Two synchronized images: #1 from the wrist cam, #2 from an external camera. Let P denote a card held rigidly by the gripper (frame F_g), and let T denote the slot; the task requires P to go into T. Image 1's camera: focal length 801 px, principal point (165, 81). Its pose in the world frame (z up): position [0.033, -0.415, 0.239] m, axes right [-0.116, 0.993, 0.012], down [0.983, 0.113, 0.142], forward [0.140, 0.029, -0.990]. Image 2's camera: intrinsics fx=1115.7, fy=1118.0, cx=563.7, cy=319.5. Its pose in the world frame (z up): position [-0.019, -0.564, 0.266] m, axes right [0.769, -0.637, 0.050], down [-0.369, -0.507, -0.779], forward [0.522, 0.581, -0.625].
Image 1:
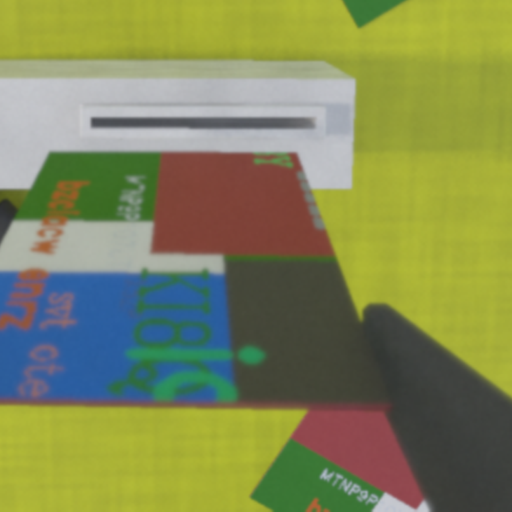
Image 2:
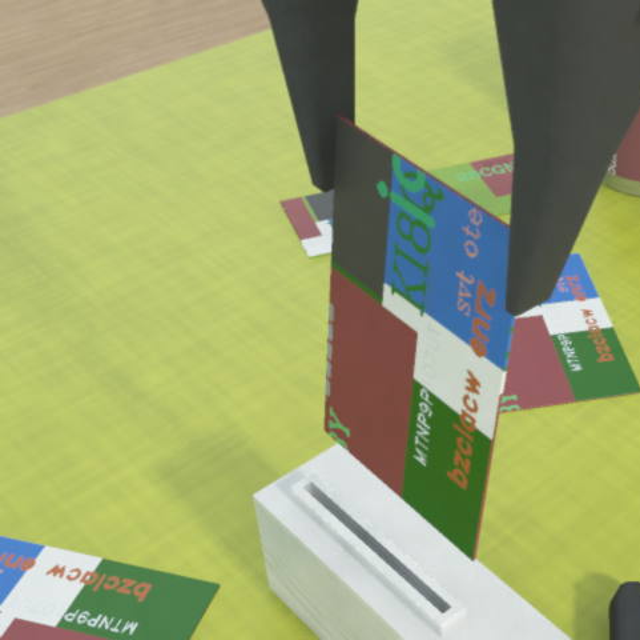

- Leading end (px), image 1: (172, 153)
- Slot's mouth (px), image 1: (203, 122)
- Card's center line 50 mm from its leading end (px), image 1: (165, 259)
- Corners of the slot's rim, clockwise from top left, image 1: (90, 116), (316, 117), (316, 128), (90, 128)
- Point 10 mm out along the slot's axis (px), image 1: (206, 131)
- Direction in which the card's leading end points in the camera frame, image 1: [0.03, -0.25, 0.97]
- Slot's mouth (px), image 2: (373, 544)
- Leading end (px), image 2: (395, 492)
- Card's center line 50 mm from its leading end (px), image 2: (412, 323)
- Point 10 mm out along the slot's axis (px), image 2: (371, 517)
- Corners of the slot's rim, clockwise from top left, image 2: (301, 487), (311, 481), (452, 607), (442, 614)
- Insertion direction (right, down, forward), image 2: [-0.05, 0.78, 0.62]
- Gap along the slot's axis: 24.0 mm
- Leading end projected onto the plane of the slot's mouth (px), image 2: (400, 558)
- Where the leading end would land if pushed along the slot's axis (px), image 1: (170, 130)

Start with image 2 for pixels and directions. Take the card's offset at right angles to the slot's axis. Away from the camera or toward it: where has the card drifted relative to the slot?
Toward it

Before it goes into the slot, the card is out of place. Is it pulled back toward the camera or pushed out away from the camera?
Pulled back

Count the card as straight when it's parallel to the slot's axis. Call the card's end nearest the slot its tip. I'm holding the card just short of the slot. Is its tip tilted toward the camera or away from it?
Toward the camera.

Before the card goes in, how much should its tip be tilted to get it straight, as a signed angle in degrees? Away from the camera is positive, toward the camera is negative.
+2°

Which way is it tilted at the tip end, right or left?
left

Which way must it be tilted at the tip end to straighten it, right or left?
right

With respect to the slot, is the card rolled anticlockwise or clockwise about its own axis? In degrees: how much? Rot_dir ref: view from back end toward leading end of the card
0°
